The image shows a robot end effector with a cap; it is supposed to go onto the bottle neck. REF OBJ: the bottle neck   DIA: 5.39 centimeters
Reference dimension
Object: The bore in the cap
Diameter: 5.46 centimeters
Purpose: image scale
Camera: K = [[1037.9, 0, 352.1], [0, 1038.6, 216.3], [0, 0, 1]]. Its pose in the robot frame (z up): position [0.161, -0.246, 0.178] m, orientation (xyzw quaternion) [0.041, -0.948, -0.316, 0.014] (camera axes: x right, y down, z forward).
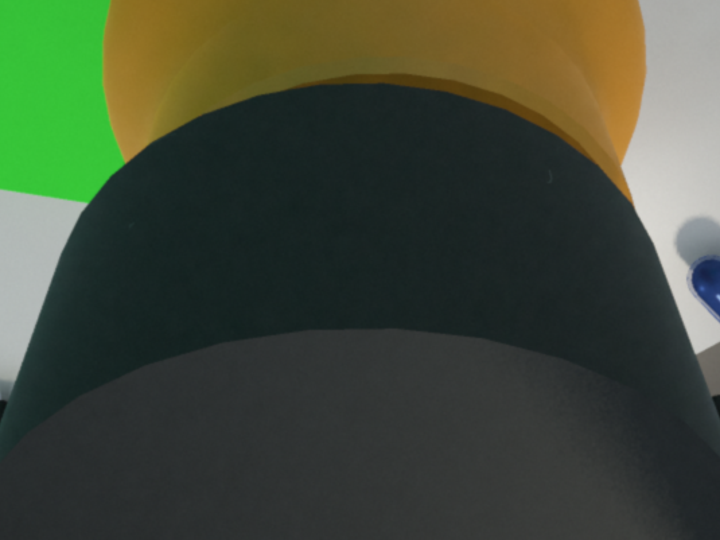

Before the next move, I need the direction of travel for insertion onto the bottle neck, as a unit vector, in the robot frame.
[0.00, 0.00, -1.00]
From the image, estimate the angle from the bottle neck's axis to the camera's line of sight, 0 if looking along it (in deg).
41 deg
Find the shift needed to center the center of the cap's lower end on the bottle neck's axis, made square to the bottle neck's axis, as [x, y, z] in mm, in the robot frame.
[-2.3, 0.0, 0.0]
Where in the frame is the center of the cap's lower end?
(358, 346)
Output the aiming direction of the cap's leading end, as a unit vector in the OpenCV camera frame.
[0.00, -0.60, 0.80]
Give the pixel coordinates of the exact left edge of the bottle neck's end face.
(131, 299)
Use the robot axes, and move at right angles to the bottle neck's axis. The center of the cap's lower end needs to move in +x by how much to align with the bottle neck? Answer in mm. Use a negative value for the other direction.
-2.3
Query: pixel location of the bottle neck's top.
(380, 294)
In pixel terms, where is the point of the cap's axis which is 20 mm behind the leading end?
(360, 518)
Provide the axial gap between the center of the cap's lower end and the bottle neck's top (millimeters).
7.8 mm
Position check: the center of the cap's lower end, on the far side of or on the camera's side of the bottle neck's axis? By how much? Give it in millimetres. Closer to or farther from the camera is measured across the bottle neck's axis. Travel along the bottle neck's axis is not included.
camera's side, 0.2 mm
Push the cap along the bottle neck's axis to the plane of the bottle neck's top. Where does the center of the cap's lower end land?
(358, 293)
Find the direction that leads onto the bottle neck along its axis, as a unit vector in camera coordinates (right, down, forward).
[0.00, -0.60, 0.80]
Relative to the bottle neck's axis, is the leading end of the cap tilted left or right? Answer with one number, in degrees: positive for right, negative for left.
0
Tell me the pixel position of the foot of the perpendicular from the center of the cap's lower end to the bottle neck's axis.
(382, 347)
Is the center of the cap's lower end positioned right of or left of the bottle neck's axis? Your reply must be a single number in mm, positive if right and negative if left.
-2.3
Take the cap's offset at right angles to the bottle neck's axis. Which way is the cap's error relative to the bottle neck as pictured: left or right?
Left
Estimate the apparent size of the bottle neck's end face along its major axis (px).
505 px
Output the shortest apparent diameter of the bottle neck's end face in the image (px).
384 px
